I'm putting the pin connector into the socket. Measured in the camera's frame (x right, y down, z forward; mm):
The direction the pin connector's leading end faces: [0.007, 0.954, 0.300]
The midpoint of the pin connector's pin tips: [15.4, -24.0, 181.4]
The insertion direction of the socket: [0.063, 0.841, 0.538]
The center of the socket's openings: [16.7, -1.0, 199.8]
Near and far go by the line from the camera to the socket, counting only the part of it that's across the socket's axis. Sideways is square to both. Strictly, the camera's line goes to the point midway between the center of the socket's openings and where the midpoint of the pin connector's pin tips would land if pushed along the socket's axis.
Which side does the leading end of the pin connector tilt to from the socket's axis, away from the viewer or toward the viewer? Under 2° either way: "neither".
toward

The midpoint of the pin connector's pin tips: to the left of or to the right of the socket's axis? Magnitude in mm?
right, 0.8 mm

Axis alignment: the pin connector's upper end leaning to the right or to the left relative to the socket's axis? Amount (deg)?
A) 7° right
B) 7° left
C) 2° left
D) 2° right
D

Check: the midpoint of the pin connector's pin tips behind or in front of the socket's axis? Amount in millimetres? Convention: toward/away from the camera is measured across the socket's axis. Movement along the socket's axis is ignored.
in front, 3.1 mm
